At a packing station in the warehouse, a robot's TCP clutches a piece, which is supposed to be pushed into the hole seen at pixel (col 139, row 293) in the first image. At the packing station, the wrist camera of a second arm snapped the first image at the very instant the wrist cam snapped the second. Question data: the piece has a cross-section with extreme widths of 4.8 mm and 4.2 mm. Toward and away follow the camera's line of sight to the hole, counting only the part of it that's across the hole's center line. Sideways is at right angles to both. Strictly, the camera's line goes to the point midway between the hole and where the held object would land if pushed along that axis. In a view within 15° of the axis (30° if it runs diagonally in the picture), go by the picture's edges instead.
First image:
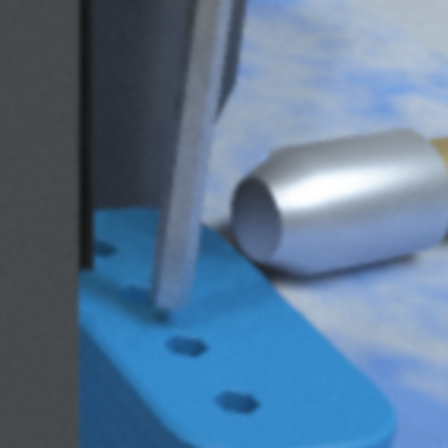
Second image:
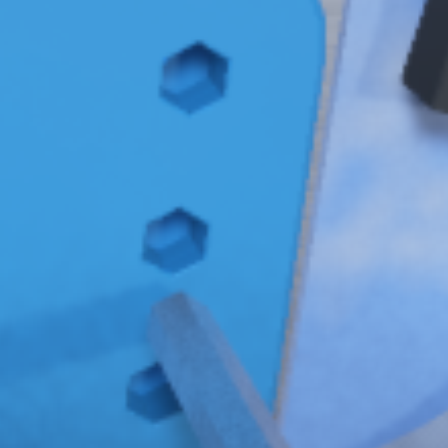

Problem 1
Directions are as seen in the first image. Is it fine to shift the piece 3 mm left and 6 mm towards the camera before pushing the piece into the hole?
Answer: No. That move goes the wrong way. Shift the piece 3 mm left and 6 mm away from the camera. Then push it straight in.
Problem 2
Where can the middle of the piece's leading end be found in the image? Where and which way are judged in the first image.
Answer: (168, 302)
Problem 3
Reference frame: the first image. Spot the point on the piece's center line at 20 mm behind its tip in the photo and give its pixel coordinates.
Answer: (190, 140)
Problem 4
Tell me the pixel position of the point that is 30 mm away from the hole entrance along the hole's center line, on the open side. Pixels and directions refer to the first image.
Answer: (170, 54)
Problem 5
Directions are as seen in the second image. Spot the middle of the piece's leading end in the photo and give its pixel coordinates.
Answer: (176, 319)
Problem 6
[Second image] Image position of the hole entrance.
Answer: (158, 393)
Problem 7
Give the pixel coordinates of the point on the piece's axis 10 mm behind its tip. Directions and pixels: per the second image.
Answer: (204, 372)
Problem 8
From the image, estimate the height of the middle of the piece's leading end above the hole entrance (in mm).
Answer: 3
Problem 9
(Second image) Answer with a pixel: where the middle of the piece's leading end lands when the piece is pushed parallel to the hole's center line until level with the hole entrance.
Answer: (169, 306)
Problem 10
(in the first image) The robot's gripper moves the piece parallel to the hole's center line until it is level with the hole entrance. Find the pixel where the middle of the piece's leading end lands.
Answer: (165, 323)
